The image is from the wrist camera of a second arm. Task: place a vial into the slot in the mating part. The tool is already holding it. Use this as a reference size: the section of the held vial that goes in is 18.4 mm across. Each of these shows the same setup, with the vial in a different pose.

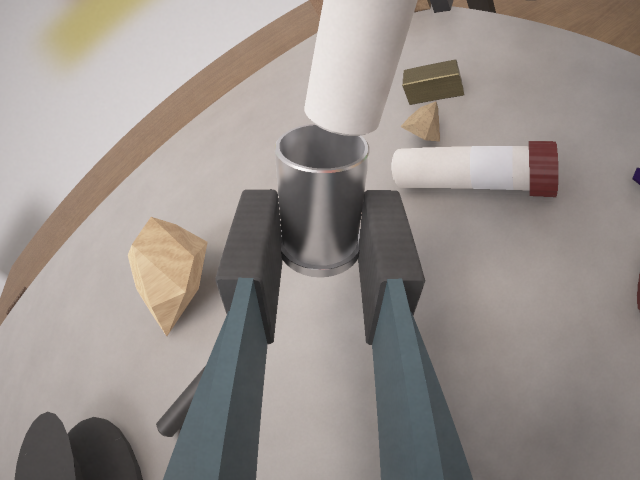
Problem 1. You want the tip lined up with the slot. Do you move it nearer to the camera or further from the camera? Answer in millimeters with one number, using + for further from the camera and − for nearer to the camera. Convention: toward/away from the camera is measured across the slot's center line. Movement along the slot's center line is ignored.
-1.4
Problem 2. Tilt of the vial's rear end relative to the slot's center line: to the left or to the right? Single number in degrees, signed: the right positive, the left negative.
8.9
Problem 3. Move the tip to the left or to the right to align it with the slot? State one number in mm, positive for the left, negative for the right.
4.5
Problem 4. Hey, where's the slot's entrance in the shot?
(322, 144)
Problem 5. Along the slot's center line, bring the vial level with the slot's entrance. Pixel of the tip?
(340, 142)

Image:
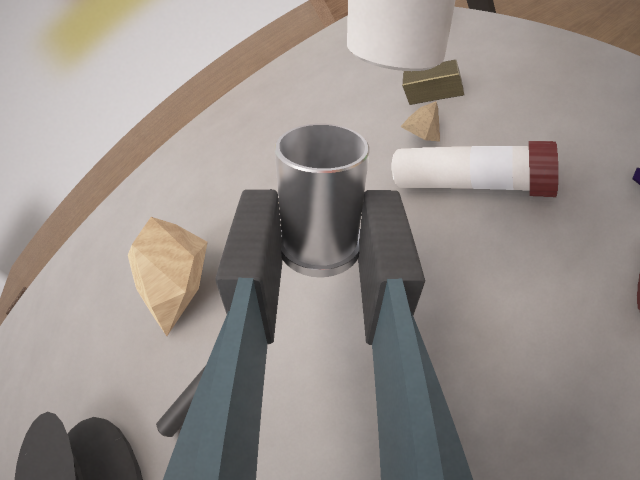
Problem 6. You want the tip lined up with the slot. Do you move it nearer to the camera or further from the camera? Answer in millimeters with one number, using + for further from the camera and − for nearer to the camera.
8.7
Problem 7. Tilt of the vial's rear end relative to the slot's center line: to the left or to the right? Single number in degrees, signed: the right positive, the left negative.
-0.6
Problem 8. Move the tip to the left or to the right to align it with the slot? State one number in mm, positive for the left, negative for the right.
14.2
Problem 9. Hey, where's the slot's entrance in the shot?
(322, 144)
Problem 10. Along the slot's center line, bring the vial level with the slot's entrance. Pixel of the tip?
(379, 168)

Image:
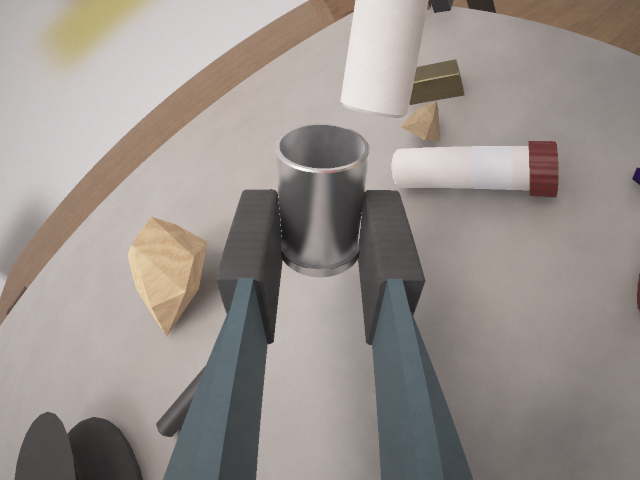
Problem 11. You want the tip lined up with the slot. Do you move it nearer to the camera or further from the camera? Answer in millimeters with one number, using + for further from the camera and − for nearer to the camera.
-12.2
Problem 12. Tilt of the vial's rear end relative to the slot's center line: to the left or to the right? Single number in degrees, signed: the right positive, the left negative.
4.9
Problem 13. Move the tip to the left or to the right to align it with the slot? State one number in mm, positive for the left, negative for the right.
12.6
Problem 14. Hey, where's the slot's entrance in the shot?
(322, 144)
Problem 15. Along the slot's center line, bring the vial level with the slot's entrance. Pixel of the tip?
(371, 126)

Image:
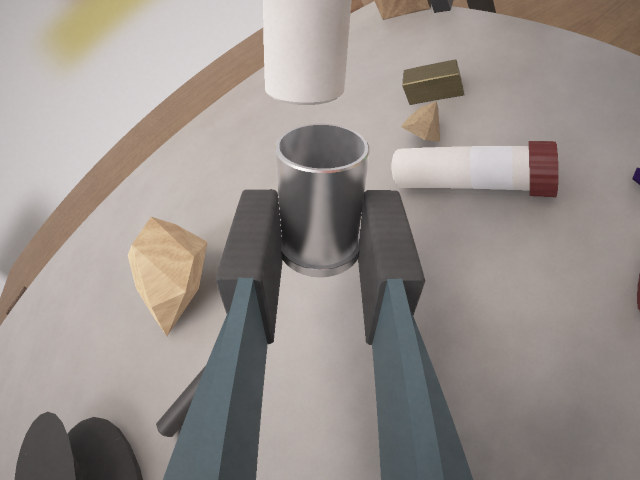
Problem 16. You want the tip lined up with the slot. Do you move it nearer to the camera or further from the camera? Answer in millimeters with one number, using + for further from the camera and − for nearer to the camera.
-1.9
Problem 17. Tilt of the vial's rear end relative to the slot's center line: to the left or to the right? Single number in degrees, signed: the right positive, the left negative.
1.6
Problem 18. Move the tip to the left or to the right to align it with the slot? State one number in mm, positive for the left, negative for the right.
-4.3
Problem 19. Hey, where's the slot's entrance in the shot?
(322, 144)
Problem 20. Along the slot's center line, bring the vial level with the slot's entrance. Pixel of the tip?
(305, 140)

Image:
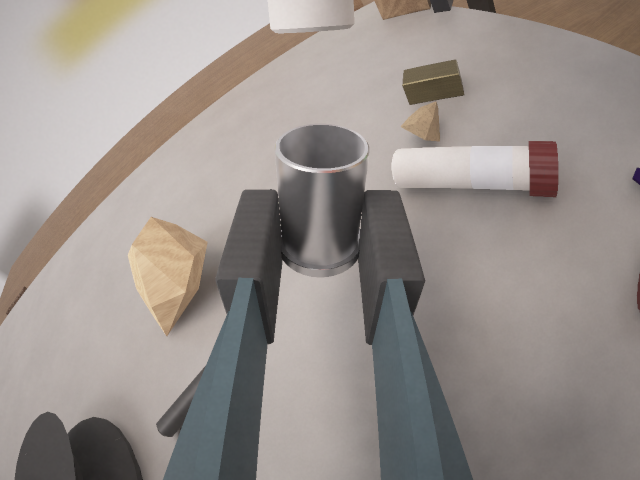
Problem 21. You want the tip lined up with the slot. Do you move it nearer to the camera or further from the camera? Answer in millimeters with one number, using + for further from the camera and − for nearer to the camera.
-3.8
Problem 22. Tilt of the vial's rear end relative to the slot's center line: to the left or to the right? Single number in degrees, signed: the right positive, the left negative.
-4.2
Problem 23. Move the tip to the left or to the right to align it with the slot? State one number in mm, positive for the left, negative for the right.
-2.6
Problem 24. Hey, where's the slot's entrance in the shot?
(322, 144)
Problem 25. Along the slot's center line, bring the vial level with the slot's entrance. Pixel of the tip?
(312, 136)

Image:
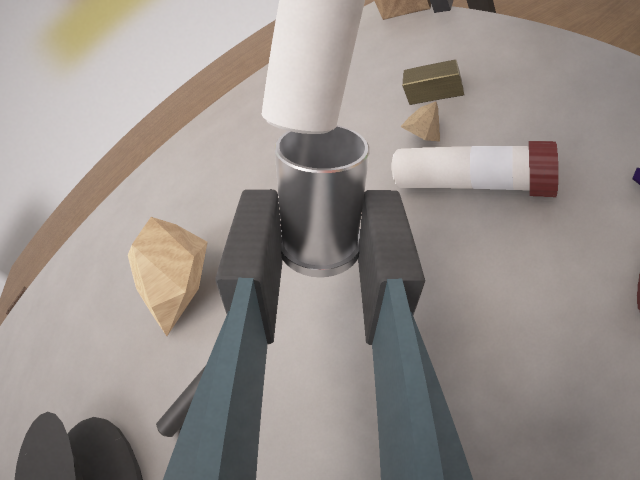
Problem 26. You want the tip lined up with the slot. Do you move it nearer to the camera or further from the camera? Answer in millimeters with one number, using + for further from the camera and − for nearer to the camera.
-1.0
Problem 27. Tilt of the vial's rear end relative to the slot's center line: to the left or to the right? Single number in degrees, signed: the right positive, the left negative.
10.2
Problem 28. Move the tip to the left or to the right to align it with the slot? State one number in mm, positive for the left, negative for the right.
-5.8
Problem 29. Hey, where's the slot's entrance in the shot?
(322, 144)
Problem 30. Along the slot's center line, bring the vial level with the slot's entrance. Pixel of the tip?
(299, 142)

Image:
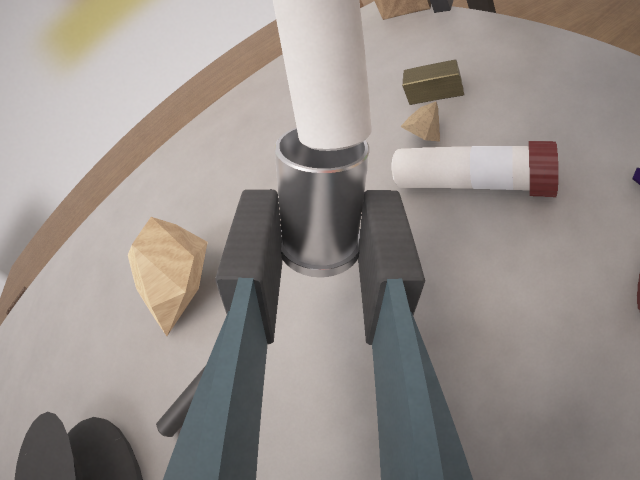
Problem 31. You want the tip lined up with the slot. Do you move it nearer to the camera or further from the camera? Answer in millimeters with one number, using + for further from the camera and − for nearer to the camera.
-1.8
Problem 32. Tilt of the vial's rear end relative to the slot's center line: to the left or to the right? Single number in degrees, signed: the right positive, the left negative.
-8.9
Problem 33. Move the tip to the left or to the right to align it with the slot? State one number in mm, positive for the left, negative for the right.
3.2
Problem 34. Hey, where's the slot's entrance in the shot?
(322, 144)
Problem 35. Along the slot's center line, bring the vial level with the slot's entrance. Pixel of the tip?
(335, 141)
